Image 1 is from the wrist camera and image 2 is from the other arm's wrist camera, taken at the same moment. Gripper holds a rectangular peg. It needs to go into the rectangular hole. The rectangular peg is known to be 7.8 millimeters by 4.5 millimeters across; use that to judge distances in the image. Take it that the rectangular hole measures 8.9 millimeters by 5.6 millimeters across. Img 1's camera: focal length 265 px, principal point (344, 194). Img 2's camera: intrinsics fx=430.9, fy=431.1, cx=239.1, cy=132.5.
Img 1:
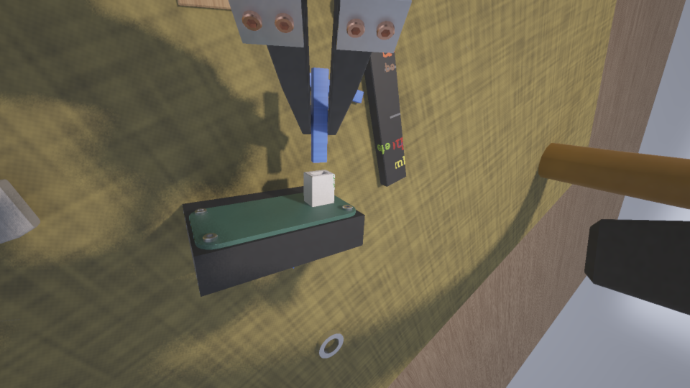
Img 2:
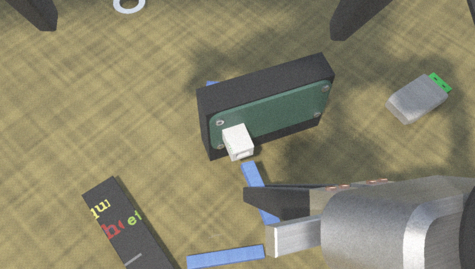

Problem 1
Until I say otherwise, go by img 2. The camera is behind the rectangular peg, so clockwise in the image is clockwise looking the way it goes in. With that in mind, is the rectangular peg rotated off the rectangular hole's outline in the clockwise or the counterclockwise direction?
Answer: It's rotated off in the clockwise direction.

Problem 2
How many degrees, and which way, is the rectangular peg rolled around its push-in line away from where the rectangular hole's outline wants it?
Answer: 12° clockwise.

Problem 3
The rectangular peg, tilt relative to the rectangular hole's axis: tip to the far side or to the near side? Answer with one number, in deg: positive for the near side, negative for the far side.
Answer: 0

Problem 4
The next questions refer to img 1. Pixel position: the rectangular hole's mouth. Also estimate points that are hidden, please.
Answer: (319, 172)

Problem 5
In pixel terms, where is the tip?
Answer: (319, 161)

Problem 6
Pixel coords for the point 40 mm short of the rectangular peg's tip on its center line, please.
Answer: (319, 83)

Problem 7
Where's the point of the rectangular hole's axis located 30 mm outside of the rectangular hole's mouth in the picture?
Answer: (319, 117)

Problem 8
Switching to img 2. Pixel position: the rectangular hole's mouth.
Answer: (243, 154)

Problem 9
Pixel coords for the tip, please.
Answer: (247, 163)

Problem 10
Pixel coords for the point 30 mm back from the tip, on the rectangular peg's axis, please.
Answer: (266, 209)

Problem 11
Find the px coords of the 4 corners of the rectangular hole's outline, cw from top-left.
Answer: (236, 154), (250, 149), (249, 154), (236, 158)

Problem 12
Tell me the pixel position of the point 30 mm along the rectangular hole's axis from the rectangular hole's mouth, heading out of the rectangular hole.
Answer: (262, 198)

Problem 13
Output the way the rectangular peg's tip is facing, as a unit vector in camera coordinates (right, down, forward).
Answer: [-0.36, -0.82, 0.45]

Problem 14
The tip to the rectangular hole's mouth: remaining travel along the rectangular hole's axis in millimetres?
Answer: 6 mm

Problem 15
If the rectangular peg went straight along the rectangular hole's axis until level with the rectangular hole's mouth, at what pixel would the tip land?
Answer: (243, 154)

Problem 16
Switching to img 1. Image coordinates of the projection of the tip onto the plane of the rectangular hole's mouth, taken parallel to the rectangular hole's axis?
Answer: (318, 172)
